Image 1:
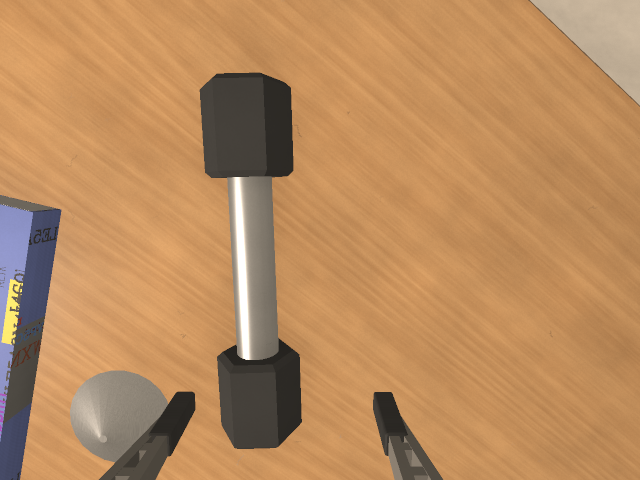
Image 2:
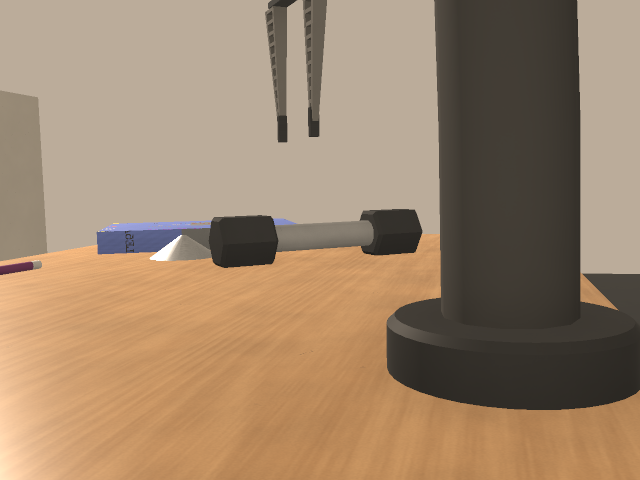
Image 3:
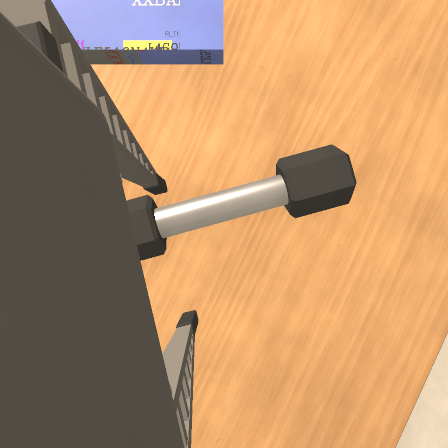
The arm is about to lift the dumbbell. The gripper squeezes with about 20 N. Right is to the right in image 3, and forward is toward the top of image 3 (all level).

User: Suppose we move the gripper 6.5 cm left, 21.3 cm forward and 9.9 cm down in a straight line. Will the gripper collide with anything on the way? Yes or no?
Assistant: Yes
